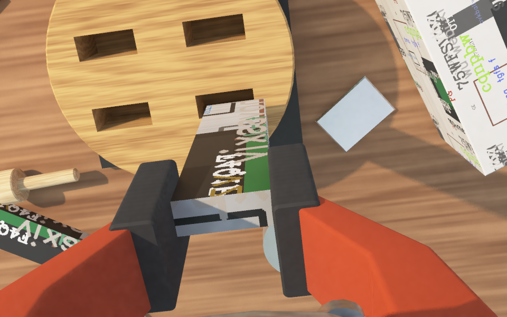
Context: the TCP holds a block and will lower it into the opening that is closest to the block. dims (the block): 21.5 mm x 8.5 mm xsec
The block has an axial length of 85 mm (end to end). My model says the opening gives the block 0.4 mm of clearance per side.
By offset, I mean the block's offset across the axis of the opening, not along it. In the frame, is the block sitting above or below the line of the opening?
Below

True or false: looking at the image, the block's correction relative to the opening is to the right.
False
